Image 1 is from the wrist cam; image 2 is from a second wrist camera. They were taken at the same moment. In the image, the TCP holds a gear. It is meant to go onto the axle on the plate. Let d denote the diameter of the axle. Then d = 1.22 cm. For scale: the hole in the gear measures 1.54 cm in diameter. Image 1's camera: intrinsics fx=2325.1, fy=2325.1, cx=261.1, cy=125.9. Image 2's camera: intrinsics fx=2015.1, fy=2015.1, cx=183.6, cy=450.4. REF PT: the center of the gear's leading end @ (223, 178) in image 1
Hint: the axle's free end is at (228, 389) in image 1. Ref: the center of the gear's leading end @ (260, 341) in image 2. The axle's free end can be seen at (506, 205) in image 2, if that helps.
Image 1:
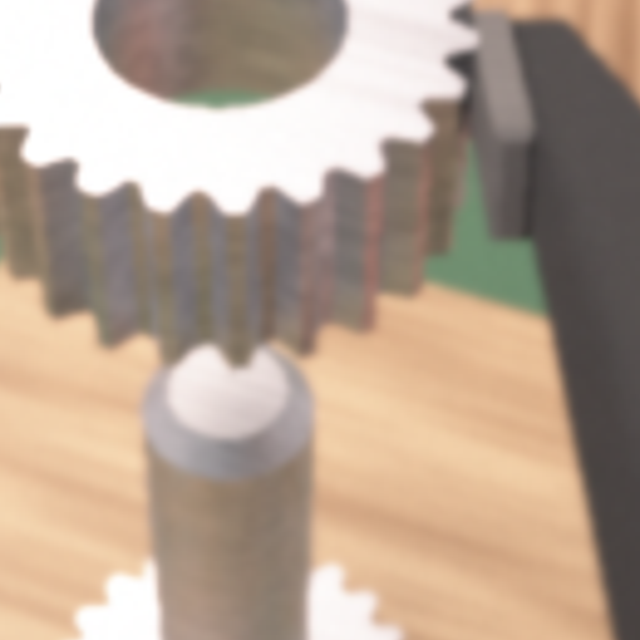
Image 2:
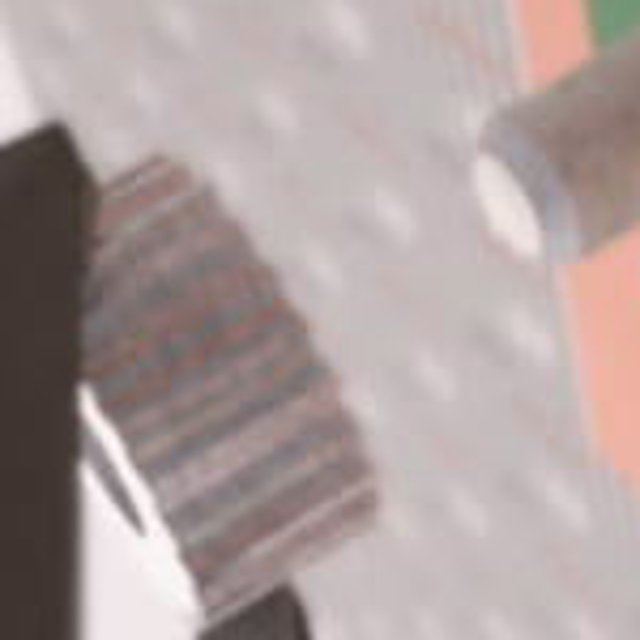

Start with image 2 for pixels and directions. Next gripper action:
Shift the gear 1.5 mm closer to the camera. Then slide it straight on.
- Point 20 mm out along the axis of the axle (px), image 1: (224, 198)
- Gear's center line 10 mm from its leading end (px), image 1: (220, 67)
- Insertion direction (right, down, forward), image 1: [0.00, 0.68, 0.73]
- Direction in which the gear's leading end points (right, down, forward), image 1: [0.01, 0.68, 0.73]
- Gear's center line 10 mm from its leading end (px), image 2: (139, 413)
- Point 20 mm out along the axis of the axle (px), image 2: (269, 345)
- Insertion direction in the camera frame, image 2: [0.85, -0.51, 0.16]
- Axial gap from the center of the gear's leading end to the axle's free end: 20.1 mm
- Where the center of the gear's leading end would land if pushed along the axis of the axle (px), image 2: (496, 202)
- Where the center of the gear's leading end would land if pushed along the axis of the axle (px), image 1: (227, 371)
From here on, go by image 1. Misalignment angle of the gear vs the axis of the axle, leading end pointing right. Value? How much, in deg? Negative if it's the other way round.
0
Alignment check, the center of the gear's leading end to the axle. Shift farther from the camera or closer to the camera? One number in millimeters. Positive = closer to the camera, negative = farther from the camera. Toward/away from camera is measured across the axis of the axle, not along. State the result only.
1.6
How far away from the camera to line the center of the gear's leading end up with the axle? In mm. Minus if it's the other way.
-1.6
